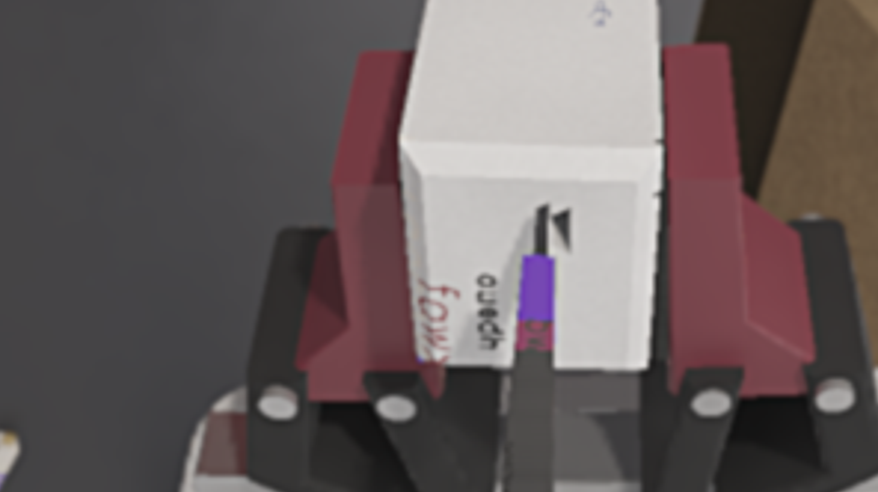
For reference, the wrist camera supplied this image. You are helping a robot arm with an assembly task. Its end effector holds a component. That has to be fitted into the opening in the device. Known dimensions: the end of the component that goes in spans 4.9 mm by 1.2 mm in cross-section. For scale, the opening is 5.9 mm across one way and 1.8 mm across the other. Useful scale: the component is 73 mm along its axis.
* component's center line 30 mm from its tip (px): (530, 483)
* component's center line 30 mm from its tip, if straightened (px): (530, 483)

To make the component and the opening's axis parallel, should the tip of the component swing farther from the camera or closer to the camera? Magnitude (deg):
0 degrees

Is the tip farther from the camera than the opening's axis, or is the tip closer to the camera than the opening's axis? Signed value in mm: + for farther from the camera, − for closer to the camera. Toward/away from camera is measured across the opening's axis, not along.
-3

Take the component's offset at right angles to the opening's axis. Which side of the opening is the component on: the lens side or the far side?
the lens side
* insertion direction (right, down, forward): [-0.08, -0.60, 0.80]
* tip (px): (542, 221)
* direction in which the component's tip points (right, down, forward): [-0.08, -0.60, 0.80]
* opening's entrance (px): (560, 230)
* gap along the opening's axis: 2 mm
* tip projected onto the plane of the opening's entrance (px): (543, 208)
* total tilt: 0 degrees
